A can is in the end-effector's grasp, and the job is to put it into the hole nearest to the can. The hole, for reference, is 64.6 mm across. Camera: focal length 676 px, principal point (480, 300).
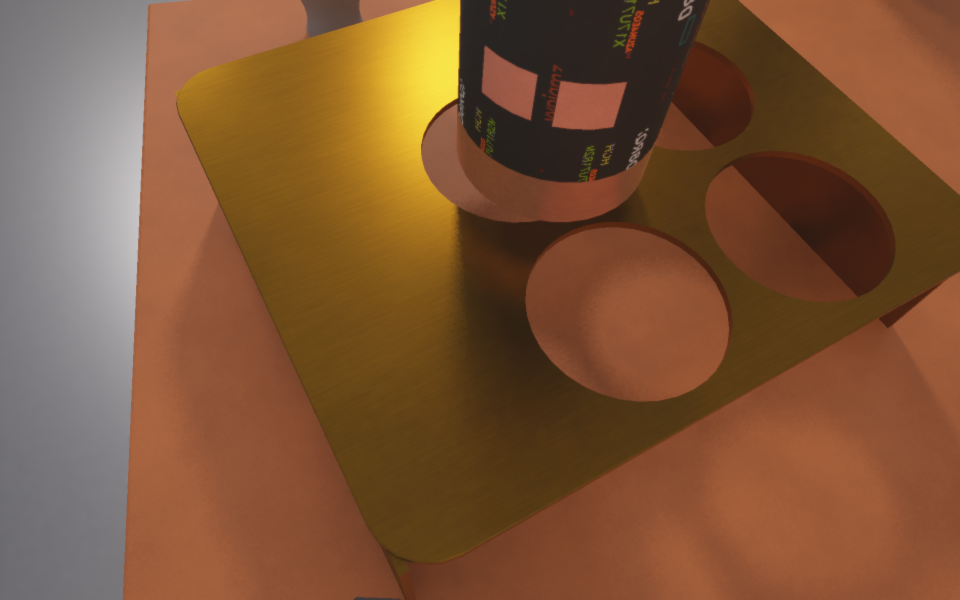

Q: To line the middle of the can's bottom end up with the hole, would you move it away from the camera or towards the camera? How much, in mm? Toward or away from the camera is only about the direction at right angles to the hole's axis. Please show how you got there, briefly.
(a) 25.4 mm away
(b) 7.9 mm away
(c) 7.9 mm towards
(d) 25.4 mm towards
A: Bottom at (550, 150), hole at (511, 150)
Gap along the axis ≈ 10.9 mm
Pushed straight in, it lands at (546, 172)
Its miss has a component of 16.6 px towards the camera
Scale that way ≈ 2.11 px/mm
Offset = 16.6 / 2.11 = 7.9 mm
=> b
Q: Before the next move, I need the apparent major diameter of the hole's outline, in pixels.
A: 181 px
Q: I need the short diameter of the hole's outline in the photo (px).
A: 133 px
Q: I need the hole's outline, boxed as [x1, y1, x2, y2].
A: [421, 87, 601, 222]
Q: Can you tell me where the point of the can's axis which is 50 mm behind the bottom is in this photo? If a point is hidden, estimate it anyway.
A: (575, 21)
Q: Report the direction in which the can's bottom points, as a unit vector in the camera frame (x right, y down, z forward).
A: [-0.05, 0.51, 0.86]
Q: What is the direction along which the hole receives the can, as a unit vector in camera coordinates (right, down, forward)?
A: [-0.05, 0.51, 0.86]
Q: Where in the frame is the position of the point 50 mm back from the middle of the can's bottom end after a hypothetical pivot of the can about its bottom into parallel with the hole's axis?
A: (575, 21)
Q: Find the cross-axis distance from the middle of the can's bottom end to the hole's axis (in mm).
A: 15.4 mm
